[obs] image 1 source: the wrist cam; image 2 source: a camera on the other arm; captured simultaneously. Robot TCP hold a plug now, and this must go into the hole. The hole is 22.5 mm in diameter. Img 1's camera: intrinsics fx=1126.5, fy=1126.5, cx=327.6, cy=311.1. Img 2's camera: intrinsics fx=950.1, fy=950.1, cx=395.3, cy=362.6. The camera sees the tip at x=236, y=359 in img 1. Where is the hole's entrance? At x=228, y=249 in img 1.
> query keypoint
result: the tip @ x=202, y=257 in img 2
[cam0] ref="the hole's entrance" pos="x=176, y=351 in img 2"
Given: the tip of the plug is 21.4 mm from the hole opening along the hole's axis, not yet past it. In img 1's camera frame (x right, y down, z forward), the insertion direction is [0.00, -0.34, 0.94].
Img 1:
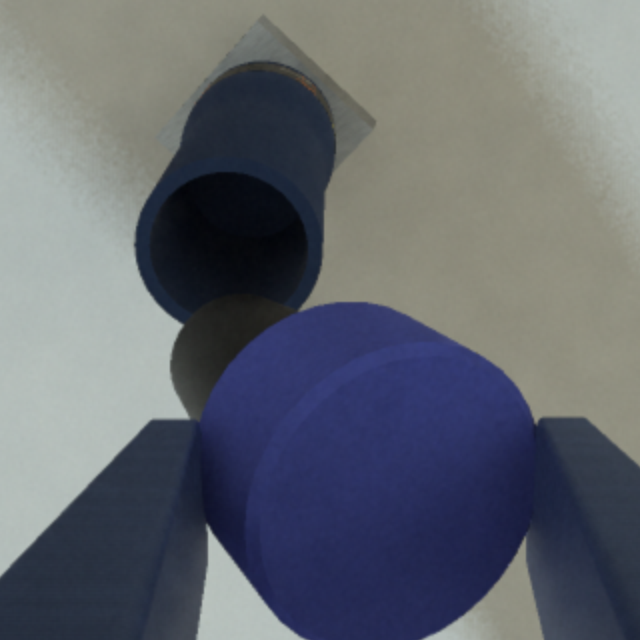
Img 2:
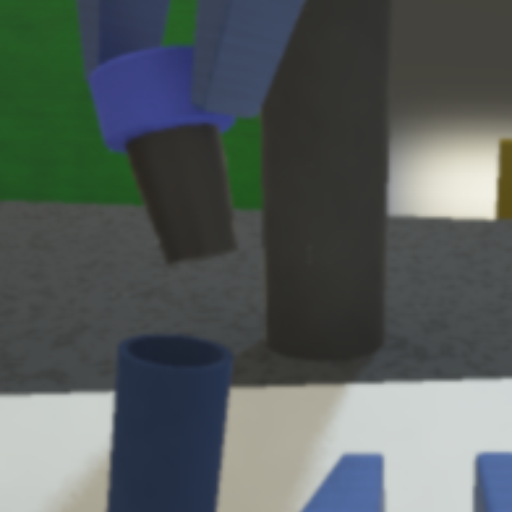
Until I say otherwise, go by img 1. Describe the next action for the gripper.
Tilt the plug's tail end 22.7° left and 10.4° away from the camera, pivoting on its tip. Shift the plug 4.5 mm left and 7.1 mm toward the camera. Then slide it straight in.
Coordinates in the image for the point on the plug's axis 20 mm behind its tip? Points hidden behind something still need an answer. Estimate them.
x=297, y=412
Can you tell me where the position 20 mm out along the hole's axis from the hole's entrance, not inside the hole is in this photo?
x=214, y=296
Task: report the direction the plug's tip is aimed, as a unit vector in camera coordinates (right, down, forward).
[-0.41, -0.25, 0.88]
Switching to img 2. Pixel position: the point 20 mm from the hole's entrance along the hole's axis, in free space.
x=183, y=268
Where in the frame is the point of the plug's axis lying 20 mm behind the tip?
x=181, y=174
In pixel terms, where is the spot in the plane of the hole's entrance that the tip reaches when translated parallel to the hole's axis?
x=194, y=343
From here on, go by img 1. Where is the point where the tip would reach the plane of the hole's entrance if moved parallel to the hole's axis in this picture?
x=248, y=302
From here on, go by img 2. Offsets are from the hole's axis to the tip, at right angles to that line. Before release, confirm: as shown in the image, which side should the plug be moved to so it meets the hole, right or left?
Left
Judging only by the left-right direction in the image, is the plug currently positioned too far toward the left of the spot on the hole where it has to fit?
No
